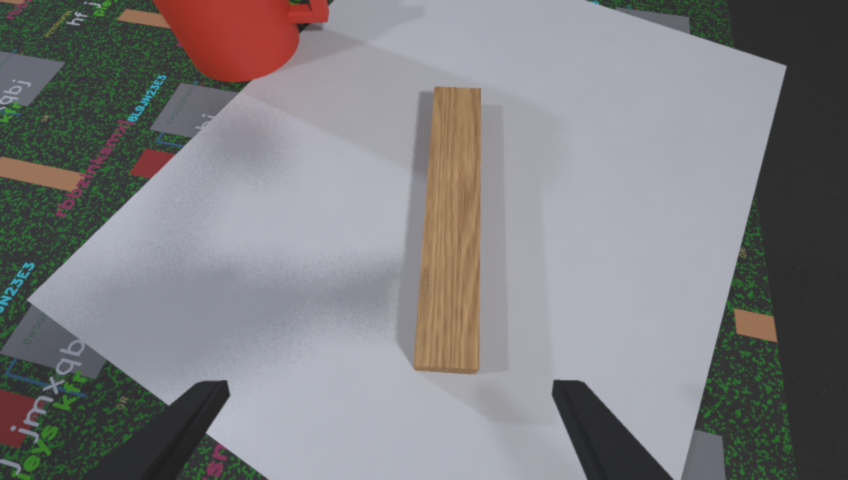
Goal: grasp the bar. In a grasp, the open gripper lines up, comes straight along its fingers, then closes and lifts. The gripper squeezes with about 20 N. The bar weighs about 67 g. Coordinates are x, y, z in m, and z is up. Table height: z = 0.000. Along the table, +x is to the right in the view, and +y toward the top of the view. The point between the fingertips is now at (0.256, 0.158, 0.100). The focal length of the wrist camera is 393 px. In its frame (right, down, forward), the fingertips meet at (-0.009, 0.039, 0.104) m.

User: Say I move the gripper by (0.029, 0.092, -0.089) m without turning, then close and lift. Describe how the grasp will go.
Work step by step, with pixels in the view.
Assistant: Open fingertips: (385, 229) and (535, 228)
Their height above the table: 0.012 m
Way in: clear.
The fingers overlap it by 0.016 m from their tips.
Width at the pads: 0.030 m
Once gripped, the pads press on it head-on.
Weight: about 67 g
Center of mass: (451, 212)
The pads can hold that.
Answer: It's held firmly, and lifts cleanly.
